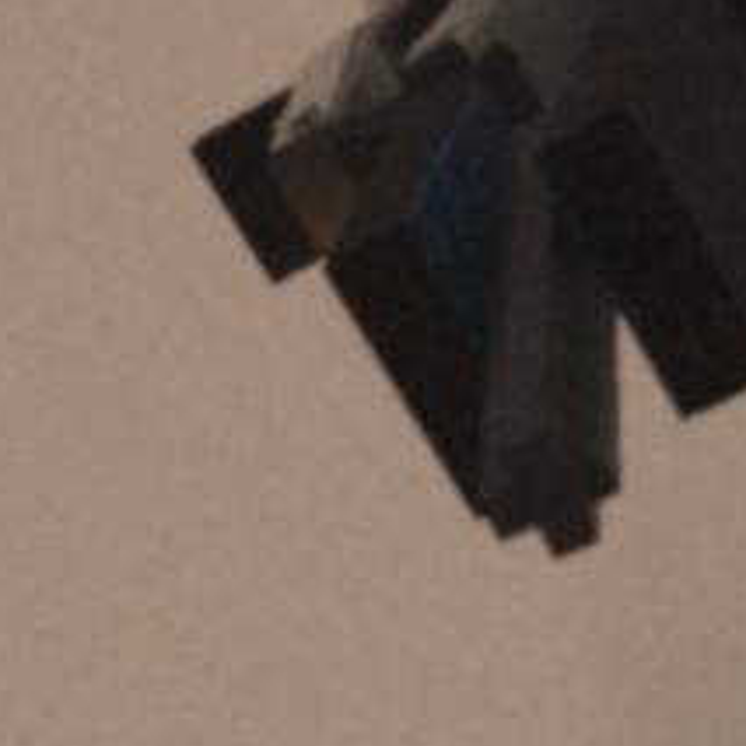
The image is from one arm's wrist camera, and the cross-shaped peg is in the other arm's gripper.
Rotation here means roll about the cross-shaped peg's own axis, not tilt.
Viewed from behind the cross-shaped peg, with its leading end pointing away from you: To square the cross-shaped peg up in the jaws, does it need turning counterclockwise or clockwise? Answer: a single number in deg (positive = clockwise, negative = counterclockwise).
+5.0
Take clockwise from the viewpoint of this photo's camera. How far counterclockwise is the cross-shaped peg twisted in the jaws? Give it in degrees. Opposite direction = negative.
-5.0
